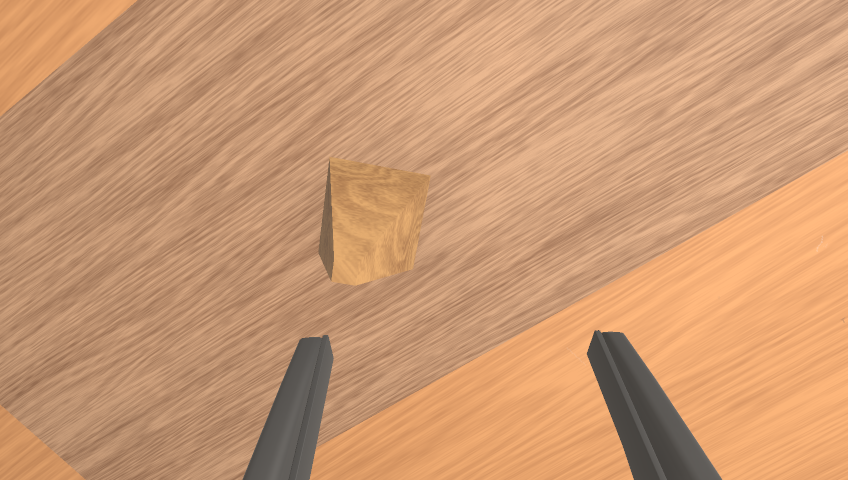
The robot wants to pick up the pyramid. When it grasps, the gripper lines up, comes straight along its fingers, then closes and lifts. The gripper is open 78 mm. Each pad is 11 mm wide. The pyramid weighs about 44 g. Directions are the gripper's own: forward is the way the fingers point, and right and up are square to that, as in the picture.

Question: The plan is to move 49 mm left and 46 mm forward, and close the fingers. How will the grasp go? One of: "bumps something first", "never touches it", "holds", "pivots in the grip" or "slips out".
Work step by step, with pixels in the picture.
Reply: Open fingertips: (224, 252) and (424, 248)
Their height above the table: 46 mm
Way in: clear.
The fingers overlap it by 25 mm from their tips.
Width at the pads: 25 mm
Once gripped, the pads press on it about 20° from head-on.
Weight: about 44 g
Center of mass: (367, 227)
The pads can hold that.
Answer: holds
